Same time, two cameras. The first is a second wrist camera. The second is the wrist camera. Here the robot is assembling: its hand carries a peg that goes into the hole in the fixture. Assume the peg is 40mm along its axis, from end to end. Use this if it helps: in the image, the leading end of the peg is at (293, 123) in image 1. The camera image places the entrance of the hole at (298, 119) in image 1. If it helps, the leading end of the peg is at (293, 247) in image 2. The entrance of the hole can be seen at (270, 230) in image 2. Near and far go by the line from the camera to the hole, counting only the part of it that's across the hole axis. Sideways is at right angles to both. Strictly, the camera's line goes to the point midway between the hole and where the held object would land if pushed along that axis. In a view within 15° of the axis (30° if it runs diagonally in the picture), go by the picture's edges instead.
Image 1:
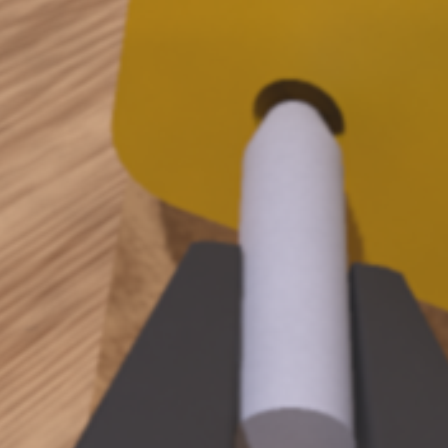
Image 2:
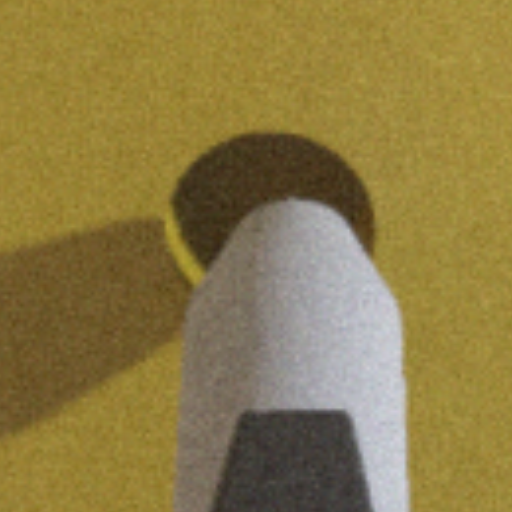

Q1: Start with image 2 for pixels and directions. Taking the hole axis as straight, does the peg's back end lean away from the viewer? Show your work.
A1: Tip at (293, 247)
10 mm back along its center line: (291, 386)
If it were straight, that would be at (289, 329)
The difference has a component of 60.8 px away from the viewer
At about 20.22 px/mm, that's 60.8 / 20.22 = 3.0 mm
Its back end leans asin(3.0 / 10) = 17° that way, so its tip points toward the viewer
=> Yes
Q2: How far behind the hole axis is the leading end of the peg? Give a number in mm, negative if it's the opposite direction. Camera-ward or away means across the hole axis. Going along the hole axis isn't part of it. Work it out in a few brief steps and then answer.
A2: Image 2: tip at (293, 247), hole at (270, 230)
Image 1: tip at (293, 123), hole at (298, 119)
Let g be the gap along the axis, d the offset away from image 2's camera, and s the offset to the right in image 2
s ≈ 1.2 mm
In image 2 it looks 0.7 mm out along the axis: 0.36 g + 0.93 d - 0.01 s = 0.7
In image 1 it looks 0.6 mm out along the axis: 0.63 g - 0.07 d - 0.78 s = 0.6
Solving: g = 2.4 mm, d = -0.2 mm
=> -0.2
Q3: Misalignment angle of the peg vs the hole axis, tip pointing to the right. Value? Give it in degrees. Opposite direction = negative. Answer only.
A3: -1
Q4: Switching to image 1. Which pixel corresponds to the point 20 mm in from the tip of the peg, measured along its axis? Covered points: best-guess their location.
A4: (292, 261)
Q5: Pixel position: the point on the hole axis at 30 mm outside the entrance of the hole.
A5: (197, 308)
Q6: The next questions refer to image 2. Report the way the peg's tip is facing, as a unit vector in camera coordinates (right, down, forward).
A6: [0.00, -0.63, 0.77]
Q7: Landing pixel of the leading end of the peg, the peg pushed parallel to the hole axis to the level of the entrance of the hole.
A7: (293, 229)
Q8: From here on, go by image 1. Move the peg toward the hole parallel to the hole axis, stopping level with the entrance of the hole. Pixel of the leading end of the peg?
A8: (300, 111)
